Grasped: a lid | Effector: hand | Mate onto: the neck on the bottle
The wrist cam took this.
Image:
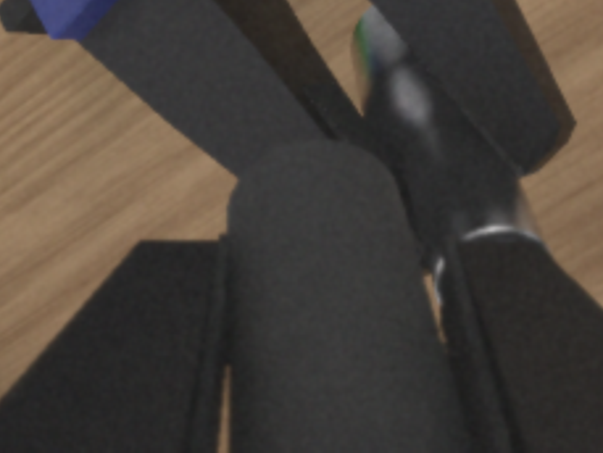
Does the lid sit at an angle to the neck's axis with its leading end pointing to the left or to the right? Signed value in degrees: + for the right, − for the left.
-2
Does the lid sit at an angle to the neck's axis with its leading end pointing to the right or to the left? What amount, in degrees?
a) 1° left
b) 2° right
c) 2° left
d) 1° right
c
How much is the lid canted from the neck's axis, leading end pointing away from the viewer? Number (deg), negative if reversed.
-4
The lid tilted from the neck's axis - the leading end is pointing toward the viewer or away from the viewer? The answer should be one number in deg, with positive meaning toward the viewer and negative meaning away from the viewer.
4
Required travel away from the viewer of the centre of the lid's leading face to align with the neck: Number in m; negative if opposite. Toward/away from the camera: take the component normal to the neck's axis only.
0.014
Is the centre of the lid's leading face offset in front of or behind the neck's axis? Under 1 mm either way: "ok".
in front
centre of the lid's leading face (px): (313, 211)
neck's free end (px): (497, 282)
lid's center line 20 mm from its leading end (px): (341, 400)
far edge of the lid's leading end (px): (331, 277)
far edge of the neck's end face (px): (507, 332)
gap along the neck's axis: 0.001 m
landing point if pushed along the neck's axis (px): (313, 204)
